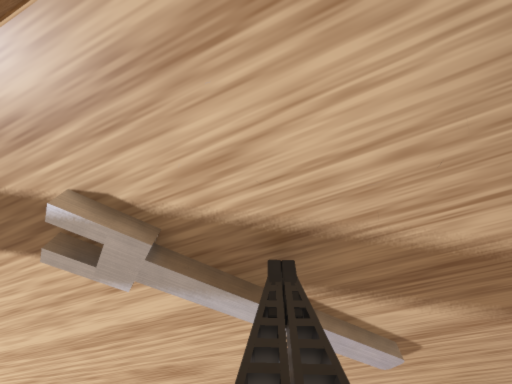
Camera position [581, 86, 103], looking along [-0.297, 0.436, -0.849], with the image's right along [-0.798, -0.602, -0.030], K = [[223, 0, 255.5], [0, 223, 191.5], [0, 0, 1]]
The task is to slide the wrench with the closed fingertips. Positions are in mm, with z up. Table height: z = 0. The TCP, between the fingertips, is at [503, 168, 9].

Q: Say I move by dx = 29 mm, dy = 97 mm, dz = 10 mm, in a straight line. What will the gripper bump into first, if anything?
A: The wrench
